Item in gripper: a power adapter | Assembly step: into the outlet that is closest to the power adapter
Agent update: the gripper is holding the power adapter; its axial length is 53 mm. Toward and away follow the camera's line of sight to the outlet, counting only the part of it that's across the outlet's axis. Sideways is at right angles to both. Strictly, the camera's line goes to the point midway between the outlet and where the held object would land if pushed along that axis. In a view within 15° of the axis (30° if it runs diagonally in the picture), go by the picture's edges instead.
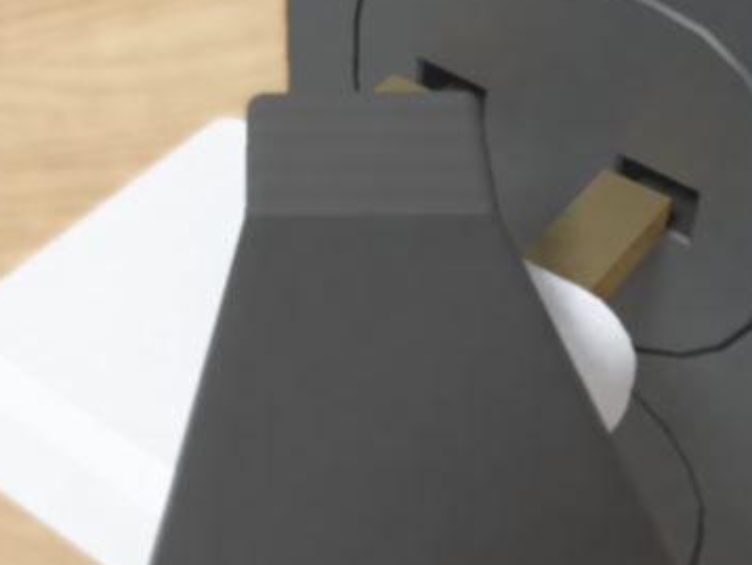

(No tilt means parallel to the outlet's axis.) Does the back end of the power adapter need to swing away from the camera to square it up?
Yes
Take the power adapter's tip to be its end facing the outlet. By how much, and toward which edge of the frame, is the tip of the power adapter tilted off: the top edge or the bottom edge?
5° toward the top edge
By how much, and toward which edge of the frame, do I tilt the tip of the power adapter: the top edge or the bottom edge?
5° toward the bottom edge
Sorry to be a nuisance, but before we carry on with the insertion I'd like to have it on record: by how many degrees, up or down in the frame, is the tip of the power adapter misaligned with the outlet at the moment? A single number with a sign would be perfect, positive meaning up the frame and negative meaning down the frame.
+5°
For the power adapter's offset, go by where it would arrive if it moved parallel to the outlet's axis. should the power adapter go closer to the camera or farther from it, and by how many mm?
closer to the camera, 0.7 mm
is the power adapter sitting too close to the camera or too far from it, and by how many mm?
too far from the camera, 0.7 mm
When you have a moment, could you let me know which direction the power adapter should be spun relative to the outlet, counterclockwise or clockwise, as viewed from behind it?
Counterclockwise
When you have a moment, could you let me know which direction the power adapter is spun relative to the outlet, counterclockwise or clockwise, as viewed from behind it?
Clockwise
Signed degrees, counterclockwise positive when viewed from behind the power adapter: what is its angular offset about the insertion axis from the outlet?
-2
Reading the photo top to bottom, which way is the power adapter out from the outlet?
Toward the top
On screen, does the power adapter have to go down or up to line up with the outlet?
Down
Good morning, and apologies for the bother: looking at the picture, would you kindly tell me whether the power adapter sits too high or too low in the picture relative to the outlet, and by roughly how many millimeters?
Too high, by 1.1 mm
